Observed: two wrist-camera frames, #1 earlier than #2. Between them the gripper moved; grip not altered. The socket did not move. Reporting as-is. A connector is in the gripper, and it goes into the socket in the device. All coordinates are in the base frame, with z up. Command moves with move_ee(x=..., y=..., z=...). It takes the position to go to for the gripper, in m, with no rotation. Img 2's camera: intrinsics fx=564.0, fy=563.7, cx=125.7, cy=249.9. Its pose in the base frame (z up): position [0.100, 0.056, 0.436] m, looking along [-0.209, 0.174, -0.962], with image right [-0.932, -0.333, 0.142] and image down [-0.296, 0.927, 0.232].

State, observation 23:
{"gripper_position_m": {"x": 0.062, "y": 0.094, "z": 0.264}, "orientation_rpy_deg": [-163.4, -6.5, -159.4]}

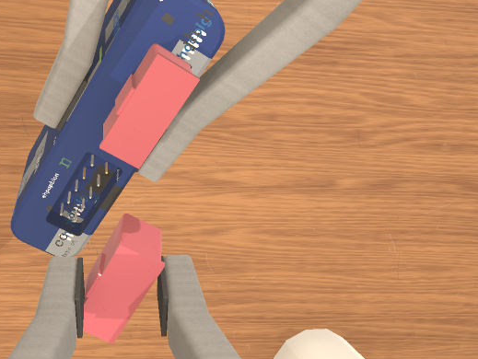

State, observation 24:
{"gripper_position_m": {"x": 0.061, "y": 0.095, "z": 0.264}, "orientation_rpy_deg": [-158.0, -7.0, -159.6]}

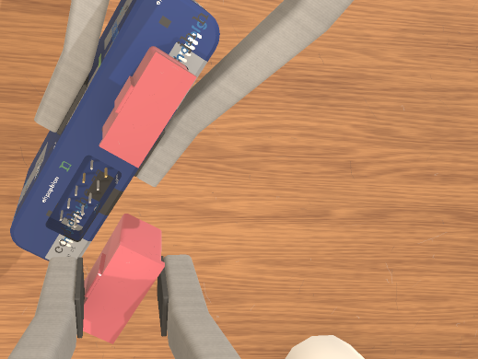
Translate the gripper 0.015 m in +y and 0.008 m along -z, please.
move_ee(x=0.061, y=0.110, z=0.256)
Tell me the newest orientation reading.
[-158.0, -7.0, -159.6]
